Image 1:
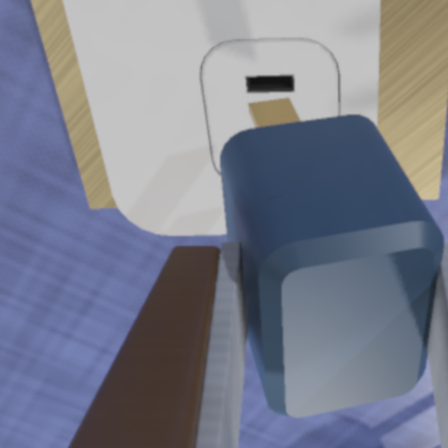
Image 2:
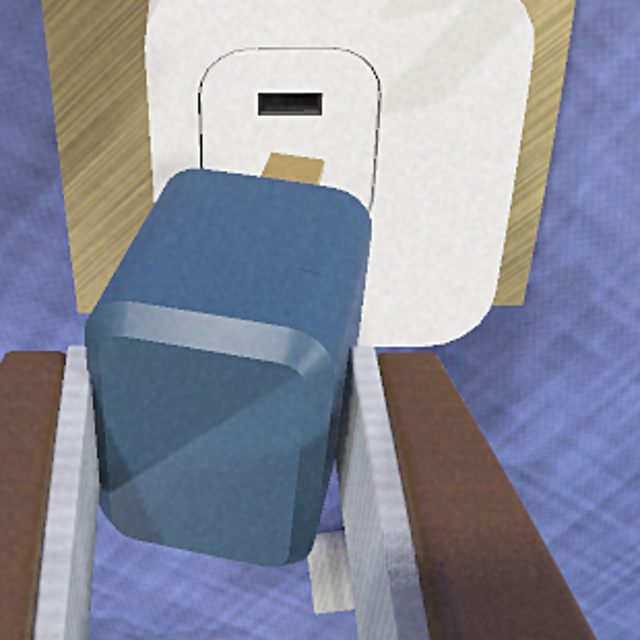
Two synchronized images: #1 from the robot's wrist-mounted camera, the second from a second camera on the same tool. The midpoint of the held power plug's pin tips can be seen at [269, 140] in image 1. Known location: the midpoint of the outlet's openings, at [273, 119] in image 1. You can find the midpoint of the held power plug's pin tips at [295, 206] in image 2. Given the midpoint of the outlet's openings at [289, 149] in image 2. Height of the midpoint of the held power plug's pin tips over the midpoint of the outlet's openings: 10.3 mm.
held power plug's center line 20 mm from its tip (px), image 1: [302, 216]
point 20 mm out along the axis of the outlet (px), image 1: [268, 189]
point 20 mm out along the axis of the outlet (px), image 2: [303, 234]
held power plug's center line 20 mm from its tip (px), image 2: [259, 301]
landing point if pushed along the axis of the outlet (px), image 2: [288, 165]
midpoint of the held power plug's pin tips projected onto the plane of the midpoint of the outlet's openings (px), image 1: [272, 106]
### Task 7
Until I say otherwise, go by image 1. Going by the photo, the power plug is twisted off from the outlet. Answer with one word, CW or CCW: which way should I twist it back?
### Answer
CCW
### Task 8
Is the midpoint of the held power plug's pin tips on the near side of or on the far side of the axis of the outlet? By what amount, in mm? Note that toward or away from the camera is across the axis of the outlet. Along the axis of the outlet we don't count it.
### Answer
near side, 2 mm
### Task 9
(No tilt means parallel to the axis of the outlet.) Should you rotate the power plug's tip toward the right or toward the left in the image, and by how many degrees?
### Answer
Toward the right, 15°
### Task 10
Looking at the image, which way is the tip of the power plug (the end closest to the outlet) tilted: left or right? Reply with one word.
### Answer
left
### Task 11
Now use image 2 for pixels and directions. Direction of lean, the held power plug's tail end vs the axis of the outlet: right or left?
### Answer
left
